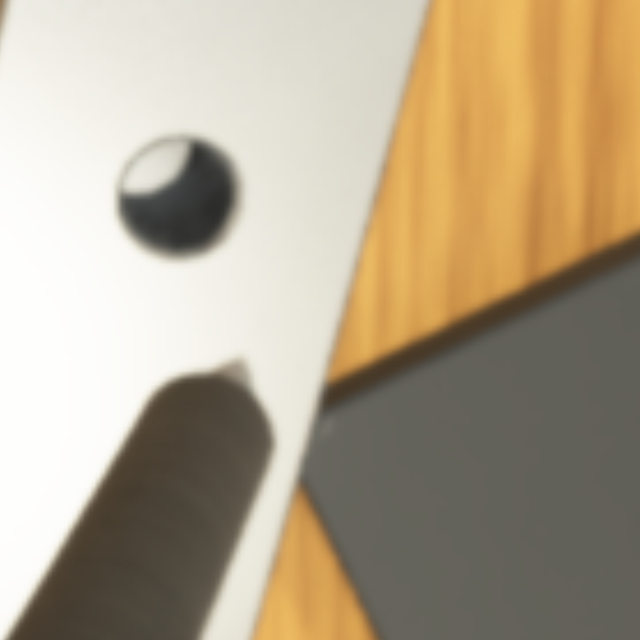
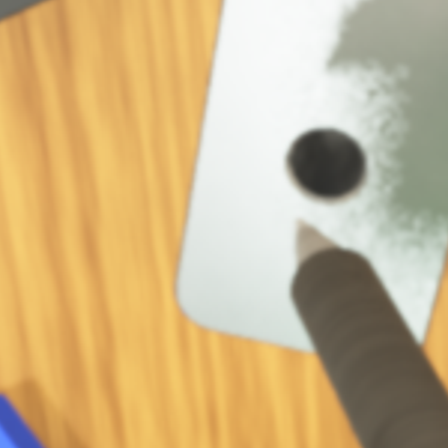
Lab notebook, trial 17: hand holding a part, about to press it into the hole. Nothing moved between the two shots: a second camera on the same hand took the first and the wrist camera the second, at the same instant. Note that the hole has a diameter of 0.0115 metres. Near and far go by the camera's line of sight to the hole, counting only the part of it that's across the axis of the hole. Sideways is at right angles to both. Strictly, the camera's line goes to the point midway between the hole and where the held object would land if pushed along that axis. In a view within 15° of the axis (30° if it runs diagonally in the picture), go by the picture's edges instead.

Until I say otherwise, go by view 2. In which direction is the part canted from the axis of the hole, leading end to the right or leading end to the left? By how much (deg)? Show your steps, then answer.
Leading end at (298, 220)
50 mm back along its center line: (400, 410)
If it were straight, that would be at (233, 418)
The difference has a component of 156.4 px to the right
At about 9.77 px/mm, that's 156.4 / 9.77 = 16.0 mm
Its rear end leans asin(16.0 / 50) = 19° that way, so its leading end points to the left
Final answer: Left, 19°

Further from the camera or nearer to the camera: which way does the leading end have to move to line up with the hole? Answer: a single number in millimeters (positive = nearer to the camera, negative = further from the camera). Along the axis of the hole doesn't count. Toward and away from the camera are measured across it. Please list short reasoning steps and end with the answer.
View 2: leading end at (298, 220), hole at (326, 166)
View 1: leading end at (242, 361), hole at (179, 198)
Let g be the gap along the axis, d the offset away from view 2's camera, and s the offset to the right in view 2
s ≈ -1.4 mm
In view 2 it looks 8.0 mm out along the axis: 0.39 g + 0.92 d + 0.01 s = 8.0
In view 1 it looks 14.3 mm out along the axis: 0.29 g - 0.56 d - 0.78 s = 14.3
Solving: g = 34.3 mm, d = -5.8 mm
Final answer: -5.8

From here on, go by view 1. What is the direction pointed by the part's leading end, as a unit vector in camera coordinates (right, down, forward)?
[0.30, -0.23, 0.93]

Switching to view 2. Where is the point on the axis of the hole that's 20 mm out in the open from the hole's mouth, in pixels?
(310, 218)

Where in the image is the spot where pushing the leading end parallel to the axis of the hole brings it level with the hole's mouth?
(328, 130)

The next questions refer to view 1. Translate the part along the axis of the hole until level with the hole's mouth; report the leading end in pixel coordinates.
(173, 256)

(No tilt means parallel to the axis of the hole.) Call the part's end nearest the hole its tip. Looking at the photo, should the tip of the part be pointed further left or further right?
It should be pointed further left.

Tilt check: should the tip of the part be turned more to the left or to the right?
left
